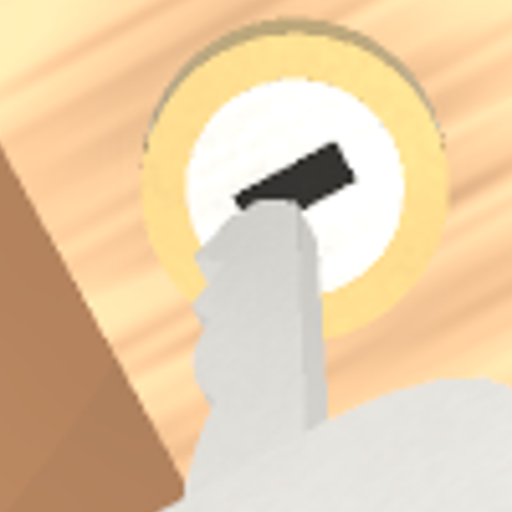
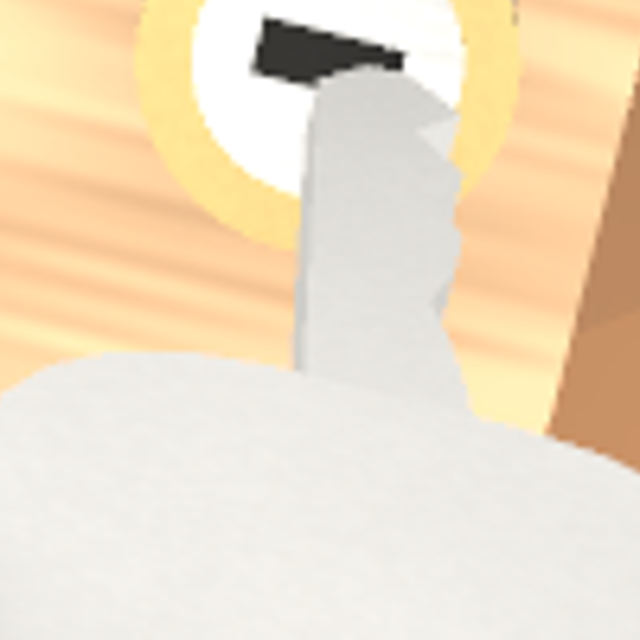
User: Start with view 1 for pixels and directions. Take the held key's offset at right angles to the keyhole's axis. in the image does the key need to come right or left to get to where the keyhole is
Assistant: right
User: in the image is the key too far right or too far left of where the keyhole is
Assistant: too far left
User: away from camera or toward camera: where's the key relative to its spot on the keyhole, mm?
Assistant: away from camera, 1.2 mm
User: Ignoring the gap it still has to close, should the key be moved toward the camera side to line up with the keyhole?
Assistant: Yes
